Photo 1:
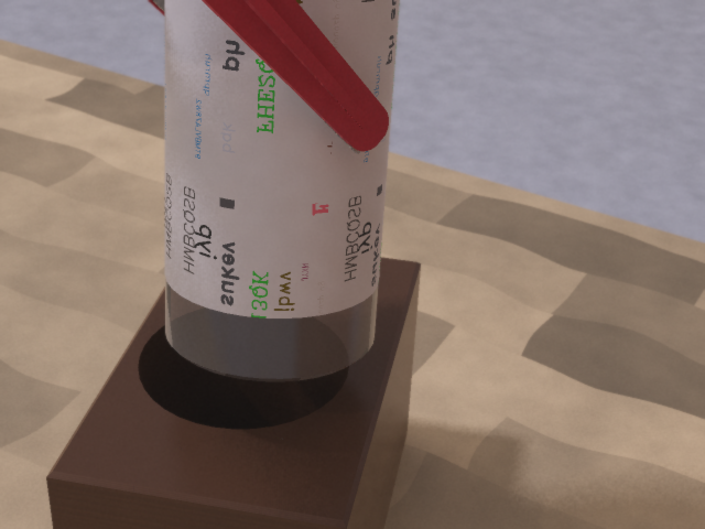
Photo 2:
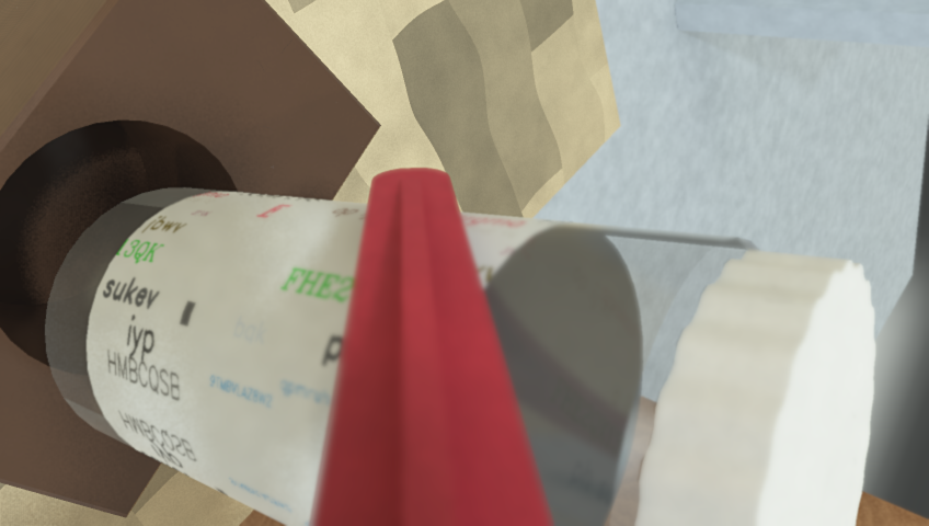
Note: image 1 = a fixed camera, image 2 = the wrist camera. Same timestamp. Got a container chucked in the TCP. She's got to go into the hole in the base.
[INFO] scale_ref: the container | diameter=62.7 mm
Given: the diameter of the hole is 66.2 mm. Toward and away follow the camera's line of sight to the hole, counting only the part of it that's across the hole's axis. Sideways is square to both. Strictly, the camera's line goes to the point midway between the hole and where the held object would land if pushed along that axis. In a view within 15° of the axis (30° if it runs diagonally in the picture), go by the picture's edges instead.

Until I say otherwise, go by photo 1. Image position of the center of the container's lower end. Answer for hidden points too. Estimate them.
[270, 335]
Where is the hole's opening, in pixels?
[244, 361]
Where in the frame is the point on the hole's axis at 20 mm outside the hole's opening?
[243, 308]
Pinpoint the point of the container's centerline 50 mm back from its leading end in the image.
[276, 177]
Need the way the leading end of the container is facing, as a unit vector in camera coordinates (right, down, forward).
[-0.06, 0.92, 0.38]
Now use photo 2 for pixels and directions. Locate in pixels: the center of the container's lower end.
[175, 315]
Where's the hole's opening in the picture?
[129, 252]
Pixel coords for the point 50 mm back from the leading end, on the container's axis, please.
[309, 352]
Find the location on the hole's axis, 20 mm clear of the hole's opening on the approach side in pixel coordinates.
[166, 273]
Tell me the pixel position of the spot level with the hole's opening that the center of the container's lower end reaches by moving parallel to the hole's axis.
[144, 295]
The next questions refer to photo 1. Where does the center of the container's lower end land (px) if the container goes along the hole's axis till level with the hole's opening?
[270, 379]
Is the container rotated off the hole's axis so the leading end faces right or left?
Left
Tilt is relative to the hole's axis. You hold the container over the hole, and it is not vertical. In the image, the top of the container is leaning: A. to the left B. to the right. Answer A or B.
B
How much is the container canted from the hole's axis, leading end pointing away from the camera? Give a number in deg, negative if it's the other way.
-9
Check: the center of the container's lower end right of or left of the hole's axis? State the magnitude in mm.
Right, 8 mm
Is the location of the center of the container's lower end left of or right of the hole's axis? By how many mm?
Right, 8 mm
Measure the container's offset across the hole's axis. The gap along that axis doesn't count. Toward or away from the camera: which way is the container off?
Toward the camera
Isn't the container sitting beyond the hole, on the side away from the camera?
No
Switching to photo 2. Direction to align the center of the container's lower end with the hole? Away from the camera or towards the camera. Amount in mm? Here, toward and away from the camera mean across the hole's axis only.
Towards, 11 mm
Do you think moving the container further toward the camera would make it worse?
No
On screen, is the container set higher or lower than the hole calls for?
lower
